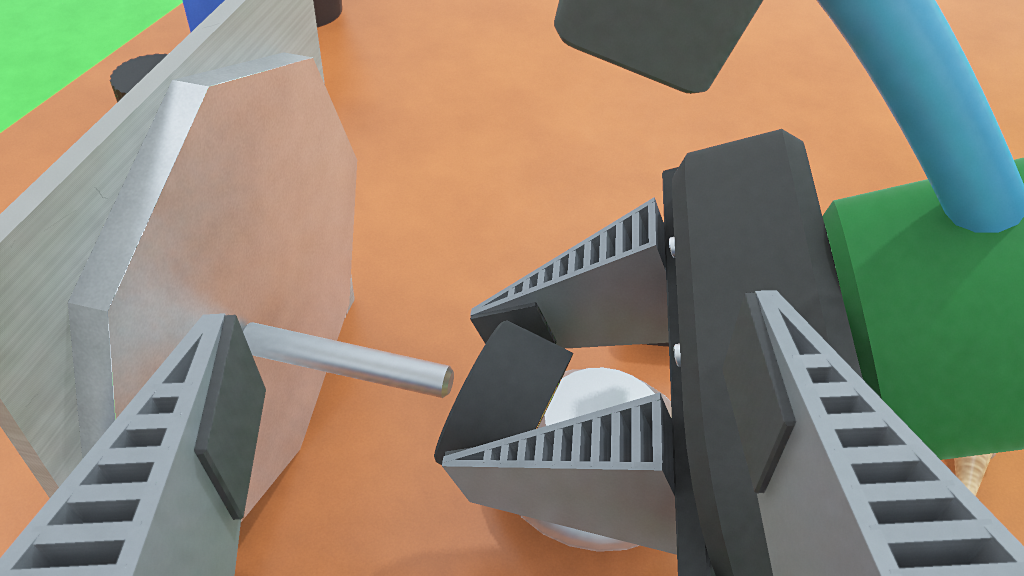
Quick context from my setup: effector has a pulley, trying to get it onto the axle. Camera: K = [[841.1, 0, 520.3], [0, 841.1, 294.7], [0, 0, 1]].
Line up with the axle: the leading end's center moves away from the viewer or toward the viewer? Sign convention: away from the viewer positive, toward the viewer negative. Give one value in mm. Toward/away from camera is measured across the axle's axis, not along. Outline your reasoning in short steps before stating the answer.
Leading end at (470, 389), axle at (450, 382)
Gap along the axis ≈ 6.0 mm
Pushed straight on, it lands at (448, 384)
Its miss has a component of 1.9 px toward the viewer
Scale that way ≈ 0.71 px/mm
Offset = 1.9 / 0.71 = 2.7 mm
Final answer: 2.7
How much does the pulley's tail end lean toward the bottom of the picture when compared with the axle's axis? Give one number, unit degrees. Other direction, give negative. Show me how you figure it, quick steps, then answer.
Leading end at (470, 389)
20 mm back along its center line: (537, 423)
If it were straight, that would be at (543, 405)
The difference has a component of 18.6 px toward the bottom of the picture
At about 3.85 px/mm, that's 18.6 / 3.85 = 4.8 mm
Its tail end leans asin(4.8 / 20) = 14° that way, so its leading end points toward the top of the picture
Final answer: 14
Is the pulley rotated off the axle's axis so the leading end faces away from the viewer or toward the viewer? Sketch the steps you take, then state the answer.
If it were straight, the pulley would be seen about 80° from end-on
It's seen about 84° from end-on
Its tail end leans 84 - 80 = 4° away from the viewer, so its leading end points toward the viewer
Final answer: Toward
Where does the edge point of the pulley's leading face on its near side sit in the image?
(460, 388)
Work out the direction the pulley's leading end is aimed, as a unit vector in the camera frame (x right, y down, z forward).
[-0.89, -0.44, 0.10]
